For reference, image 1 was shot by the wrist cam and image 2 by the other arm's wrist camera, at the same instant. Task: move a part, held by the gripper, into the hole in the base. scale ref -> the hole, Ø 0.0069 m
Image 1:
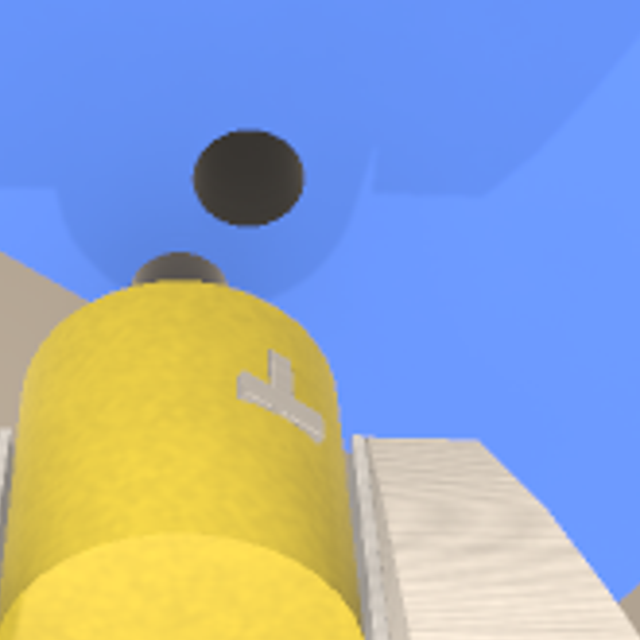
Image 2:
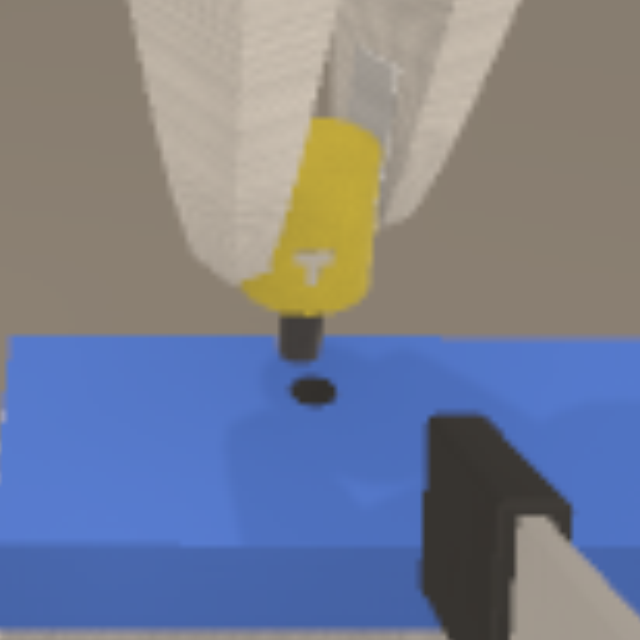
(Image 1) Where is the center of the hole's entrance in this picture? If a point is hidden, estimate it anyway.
(248, 179)

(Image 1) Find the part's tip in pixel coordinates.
(179, 291)

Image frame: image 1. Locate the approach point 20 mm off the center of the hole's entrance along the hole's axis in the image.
(258, 362)

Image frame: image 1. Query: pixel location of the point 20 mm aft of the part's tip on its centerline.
(179, 495)

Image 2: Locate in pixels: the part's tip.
(299, 351)

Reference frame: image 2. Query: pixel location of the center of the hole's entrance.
(313, 391)

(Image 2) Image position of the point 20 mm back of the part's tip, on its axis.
(306, 233)

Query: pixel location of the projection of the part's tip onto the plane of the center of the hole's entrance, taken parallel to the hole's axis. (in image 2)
(298, 352)

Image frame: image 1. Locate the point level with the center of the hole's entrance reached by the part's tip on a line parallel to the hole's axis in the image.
(179, 289)

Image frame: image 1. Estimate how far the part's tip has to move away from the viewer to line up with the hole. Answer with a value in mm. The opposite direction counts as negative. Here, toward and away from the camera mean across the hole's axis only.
-8

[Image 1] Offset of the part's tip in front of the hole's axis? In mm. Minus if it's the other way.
-8

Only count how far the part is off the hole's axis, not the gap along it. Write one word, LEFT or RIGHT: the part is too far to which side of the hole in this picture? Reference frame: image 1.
LEFT

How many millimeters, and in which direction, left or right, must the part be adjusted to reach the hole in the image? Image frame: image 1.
4 mm, right

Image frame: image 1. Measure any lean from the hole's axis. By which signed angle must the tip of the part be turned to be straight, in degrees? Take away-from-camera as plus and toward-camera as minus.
+2°

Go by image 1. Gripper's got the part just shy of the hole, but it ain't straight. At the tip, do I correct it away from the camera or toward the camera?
Away

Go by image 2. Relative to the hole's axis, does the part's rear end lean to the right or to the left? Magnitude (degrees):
2° left
